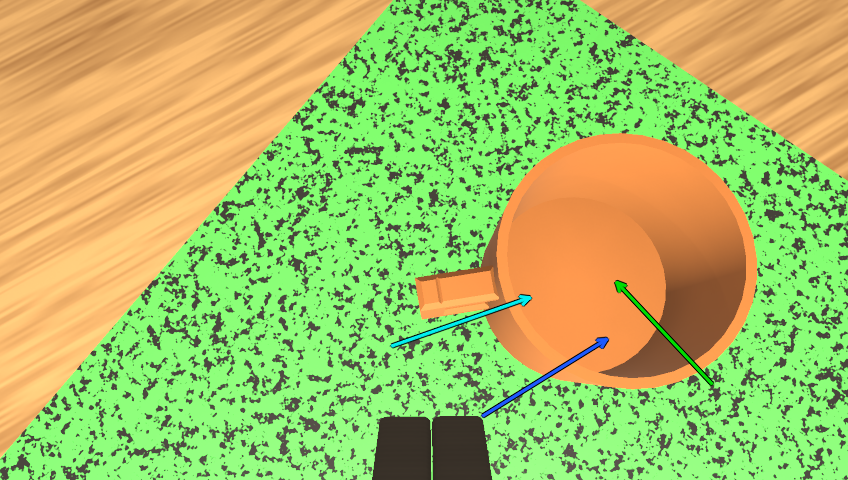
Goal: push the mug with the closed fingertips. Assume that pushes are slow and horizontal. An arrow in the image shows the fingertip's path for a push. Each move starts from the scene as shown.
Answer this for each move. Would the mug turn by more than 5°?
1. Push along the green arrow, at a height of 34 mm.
Yes
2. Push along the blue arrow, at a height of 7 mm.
Yes
